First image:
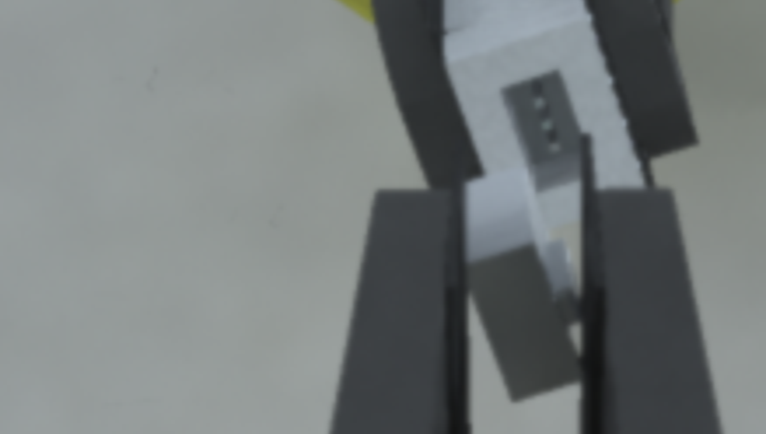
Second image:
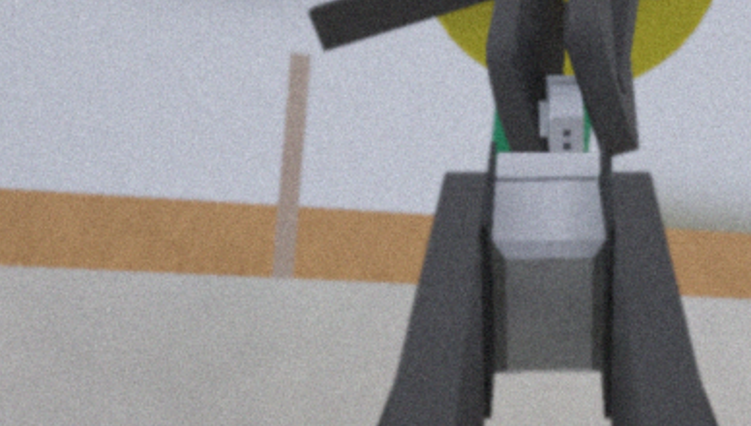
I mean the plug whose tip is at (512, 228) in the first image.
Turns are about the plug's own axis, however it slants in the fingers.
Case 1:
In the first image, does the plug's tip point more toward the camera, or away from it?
away
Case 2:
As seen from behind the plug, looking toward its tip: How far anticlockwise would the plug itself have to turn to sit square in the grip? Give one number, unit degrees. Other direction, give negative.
-18
